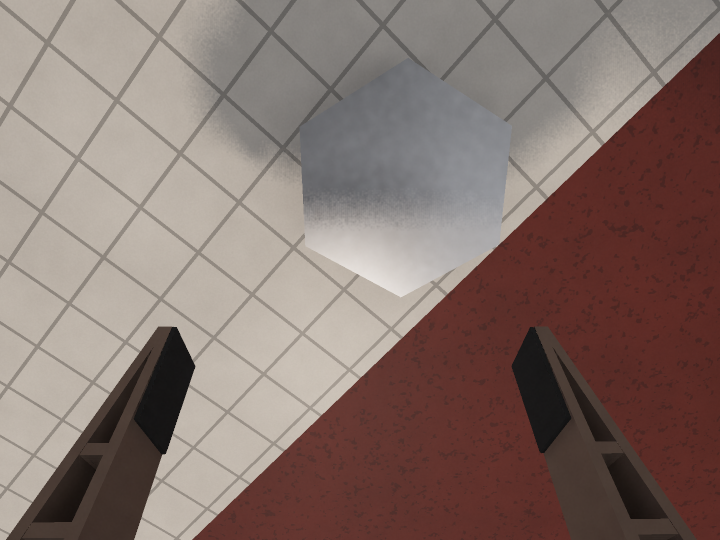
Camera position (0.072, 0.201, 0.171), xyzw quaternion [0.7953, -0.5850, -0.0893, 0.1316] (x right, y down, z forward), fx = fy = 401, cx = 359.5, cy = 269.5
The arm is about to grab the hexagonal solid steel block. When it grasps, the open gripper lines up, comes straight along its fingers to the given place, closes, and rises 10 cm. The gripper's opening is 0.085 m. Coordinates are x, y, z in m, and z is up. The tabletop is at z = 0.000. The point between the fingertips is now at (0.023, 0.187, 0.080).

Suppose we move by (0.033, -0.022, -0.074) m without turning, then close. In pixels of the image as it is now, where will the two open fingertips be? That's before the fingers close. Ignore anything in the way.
(325, 203) and (531, 204)

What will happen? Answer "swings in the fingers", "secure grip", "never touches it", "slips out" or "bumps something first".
bumps something first

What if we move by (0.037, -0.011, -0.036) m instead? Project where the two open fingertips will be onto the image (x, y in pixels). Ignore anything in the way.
(289, 198) and (558, 200)

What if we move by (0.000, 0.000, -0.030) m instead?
(223, 301) and (484, 301)

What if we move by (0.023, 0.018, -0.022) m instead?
(169, 223) and (467, 224)

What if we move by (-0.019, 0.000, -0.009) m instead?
(188, 386) and (481, 385)

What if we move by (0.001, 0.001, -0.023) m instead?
(213, 305) and (489, 305)

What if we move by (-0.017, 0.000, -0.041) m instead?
(223, 330) and (457, 330)

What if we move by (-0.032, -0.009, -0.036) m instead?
(235, 378) and (467, 377)
